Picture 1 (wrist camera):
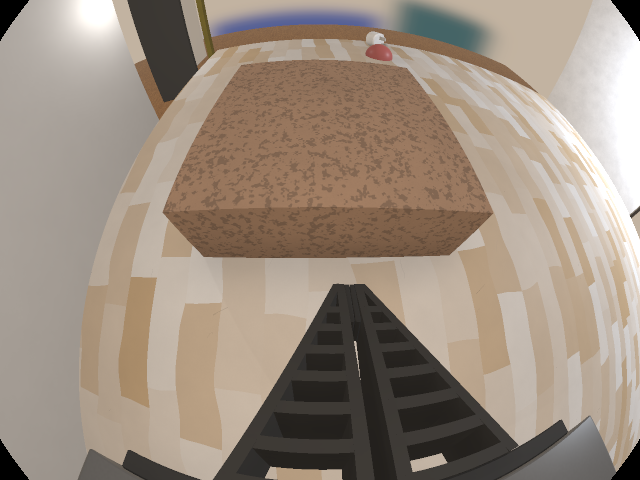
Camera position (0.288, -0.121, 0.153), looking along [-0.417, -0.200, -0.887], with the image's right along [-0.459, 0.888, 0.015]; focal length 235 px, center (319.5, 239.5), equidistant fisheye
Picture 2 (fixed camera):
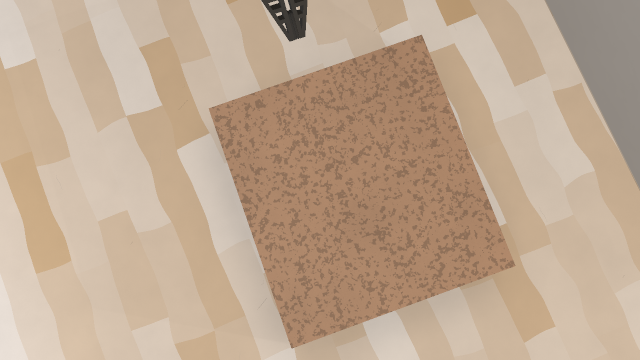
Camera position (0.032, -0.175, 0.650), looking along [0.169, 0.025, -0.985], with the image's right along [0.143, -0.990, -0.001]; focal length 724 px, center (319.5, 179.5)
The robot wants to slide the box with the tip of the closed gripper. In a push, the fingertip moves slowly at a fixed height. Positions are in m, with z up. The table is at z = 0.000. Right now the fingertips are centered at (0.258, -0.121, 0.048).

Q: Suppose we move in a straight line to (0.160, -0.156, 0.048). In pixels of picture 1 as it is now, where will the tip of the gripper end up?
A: (357, 145)

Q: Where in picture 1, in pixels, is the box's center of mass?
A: (327, 130)

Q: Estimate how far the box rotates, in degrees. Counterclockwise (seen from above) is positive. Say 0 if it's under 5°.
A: 6

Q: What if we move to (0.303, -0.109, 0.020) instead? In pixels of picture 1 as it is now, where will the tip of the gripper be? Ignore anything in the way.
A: (324, 386)

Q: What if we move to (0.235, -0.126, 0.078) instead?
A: (369, 218)
